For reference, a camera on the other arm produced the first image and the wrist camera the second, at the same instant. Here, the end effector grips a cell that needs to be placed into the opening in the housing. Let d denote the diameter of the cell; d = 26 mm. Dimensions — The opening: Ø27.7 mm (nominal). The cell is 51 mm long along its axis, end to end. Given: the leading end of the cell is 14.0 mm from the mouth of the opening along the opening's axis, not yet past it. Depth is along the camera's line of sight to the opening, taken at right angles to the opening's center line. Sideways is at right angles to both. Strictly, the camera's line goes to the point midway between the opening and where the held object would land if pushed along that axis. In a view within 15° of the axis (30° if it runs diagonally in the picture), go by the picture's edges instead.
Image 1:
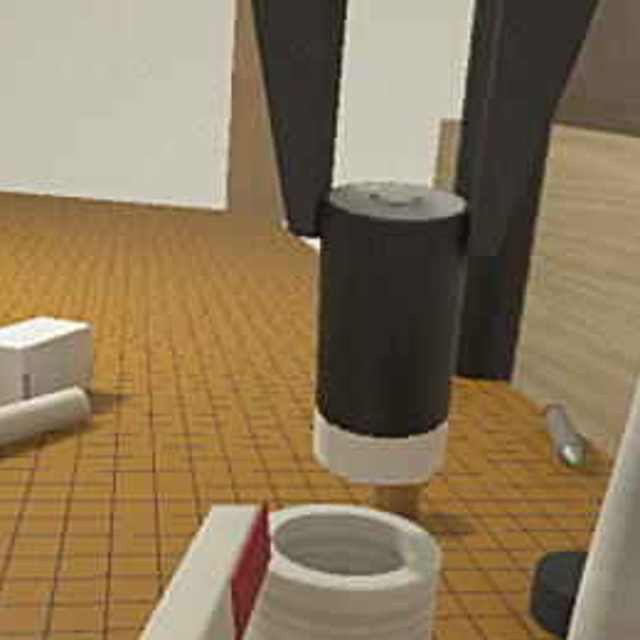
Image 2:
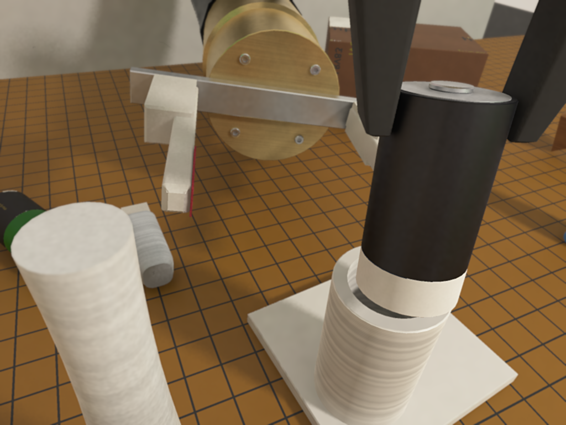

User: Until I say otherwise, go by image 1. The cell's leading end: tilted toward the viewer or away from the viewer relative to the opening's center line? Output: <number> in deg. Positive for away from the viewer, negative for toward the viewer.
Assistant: 11

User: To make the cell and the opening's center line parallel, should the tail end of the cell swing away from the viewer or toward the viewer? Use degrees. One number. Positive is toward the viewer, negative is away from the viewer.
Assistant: -11

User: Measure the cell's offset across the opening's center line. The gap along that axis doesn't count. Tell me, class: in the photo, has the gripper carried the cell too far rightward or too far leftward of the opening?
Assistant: It has carried it too far rightward.

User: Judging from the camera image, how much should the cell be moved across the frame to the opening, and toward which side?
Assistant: 4.8 mm toward the left

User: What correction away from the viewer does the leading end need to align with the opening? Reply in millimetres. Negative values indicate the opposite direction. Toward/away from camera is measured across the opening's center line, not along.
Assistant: -13.8

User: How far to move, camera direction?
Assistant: 13.8 mm toward the camera.

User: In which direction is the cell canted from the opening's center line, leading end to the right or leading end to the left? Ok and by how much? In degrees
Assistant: Right, 2°
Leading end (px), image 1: (379, 451)
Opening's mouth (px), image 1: (344, 542)
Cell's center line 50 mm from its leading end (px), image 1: (397, 199)
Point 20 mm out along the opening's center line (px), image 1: (354, 442)
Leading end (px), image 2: (405, 285)
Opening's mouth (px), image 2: (391, 282)
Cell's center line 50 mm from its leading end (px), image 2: (450, 90)
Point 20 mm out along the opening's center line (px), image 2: (407, 233)
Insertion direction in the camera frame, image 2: [-0.05, 0.79, 0.61]
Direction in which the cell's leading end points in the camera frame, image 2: [-0.06, 0.90, 0.43]
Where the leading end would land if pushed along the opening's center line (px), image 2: (393, 319)
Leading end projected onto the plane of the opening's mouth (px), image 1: (371, 516)
